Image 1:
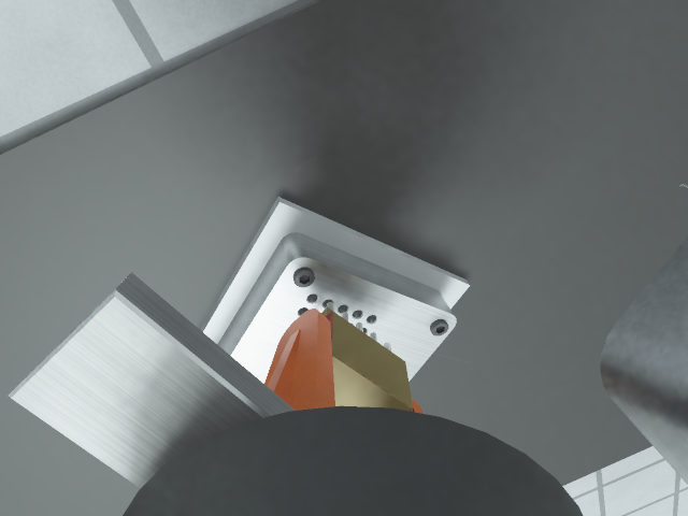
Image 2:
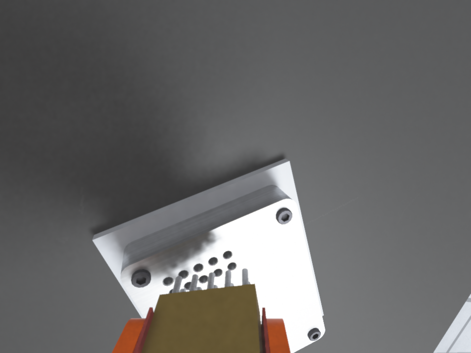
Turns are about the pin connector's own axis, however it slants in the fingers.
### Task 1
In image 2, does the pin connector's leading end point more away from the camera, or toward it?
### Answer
away

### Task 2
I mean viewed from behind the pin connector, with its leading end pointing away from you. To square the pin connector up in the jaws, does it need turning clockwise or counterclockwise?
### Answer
clockwise

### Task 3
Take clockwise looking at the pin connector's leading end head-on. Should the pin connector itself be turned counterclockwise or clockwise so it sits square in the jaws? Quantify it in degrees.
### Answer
counterclockwise, 9 degrees

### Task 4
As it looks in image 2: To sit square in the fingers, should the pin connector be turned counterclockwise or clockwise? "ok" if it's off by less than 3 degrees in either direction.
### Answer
clockwise
